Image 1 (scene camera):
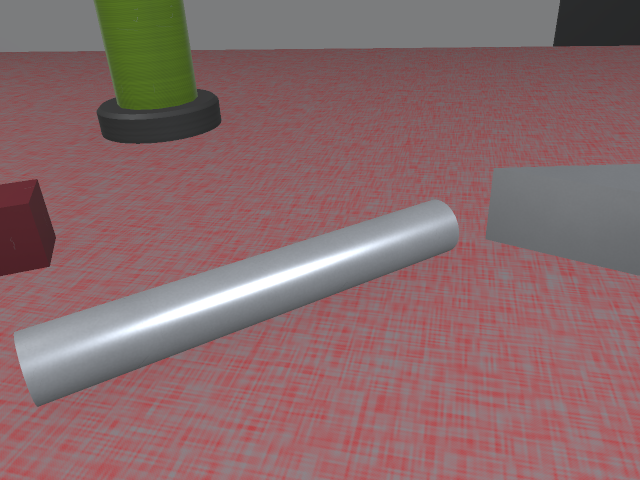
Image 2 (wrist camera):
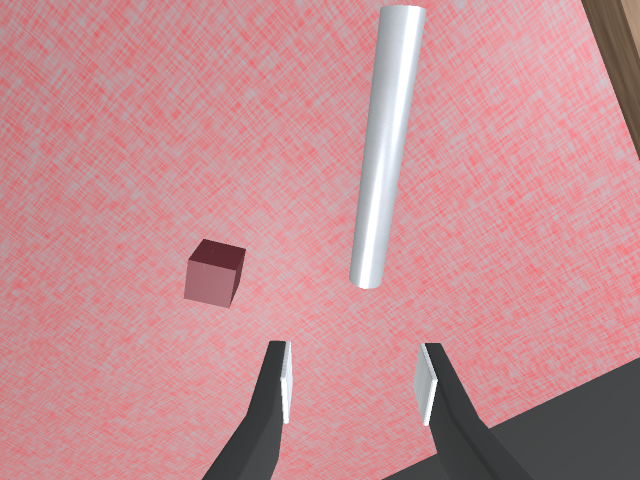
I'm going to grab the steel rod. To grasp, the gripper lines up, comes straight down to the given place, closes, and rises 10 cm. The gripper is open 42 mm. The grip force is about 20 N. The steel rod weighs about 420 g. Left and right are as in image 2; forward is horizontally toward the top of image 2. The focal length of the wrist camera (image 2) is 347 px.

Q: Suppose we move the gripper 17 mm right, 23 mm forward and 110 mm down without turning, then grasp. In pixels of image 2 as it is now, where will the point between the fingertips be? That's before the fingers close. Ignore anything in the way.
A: (370, 196)

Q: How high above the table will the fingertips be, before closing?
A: 8 mm

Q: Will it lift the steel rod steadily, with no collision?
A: Yes

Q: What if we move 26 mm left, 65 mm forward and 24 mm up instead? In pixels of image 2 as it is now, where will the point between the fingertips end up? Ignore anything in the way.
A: (245, 209)

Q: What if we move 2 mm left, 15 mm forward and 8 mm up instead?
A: (350, 345)
